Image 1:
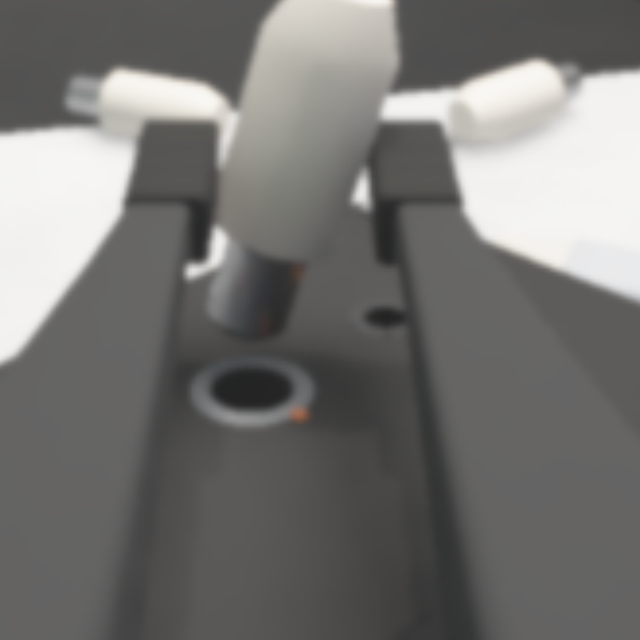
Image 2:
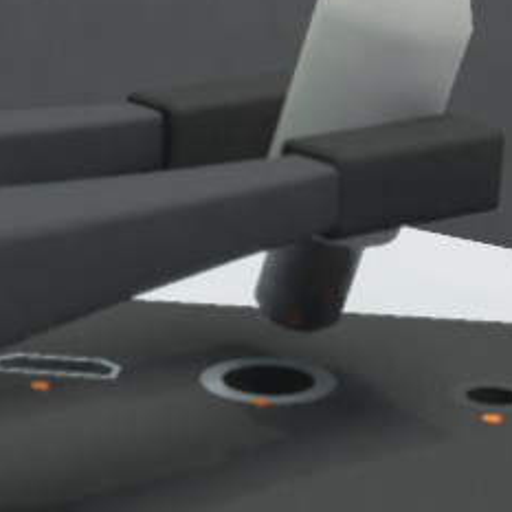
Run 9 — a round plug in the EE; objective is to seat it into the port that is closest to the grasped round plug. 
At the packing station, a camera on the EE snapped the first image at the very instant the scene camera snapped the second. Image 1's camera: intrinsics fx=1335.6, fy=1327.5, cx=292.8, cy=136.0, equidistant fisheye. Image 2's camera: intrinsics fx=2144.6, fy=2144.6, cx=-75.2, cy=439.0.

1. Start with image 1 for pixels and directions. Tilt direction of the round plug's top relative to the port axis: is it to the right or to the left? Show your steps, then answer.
Lower end at [243, 327]
30 mm back along its center line: [309, 112]
If it were straight, that would be at [239, 110]
The difference has a component of 71.1 px to the right
At about 8.38 px/mm, that's 71.1 / 8.38 = 8.5 mm
Its top leans asin(8.5 / 30) = 16° that way, so its lower end points to the left
Answer: Right
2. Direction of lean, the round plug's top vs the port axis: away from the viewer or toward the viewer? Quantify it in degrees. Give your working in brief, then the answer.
If it were straight, the round plug would be seen about 59° from end-on
It's seen about 64° from end-on
Its top leans 64 - 59 = 5° away from the viewer, so its lower end points toward the viewer
Answer: 5° away
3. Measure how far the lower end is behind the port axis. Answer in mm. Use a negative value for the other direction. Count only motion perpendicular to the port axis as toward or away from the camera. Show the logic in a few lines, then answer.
Image 1: lower end at [243, 327], port at [251, 389]
Image 2: lower end at [293, 315], port at [268, 380]
Let g be the gap along the axis, d the offset away from image 1's camera, and s the offset to the right in image 1
s ≈ -0.9 mm
In image 1 it looks 8.1 mm out along the axis: 0.83 g + 0.56 d = 8.1
In image 2 it looks 2.6 mm across the axis (right is positive): 0.75 d + 0.66 s = 2.6
Solving: g = 6.9 mm, d = 4.3 mm
Answer: 4.3
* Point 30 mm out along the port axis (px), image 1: [248, 178]
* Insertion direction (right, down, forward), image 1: [0.00, 0.92, 0.39]
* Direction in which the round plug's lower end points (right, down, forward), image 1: [-0.28, 0.91, 0.29]
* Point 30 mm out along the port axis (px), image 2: [278, 129]
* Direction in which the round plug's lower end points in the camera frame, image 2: [-0.20, 0.82, 0.53]
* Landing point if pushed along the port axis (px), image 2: [290, 371]
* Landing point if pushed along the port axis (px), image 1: [244, 371]
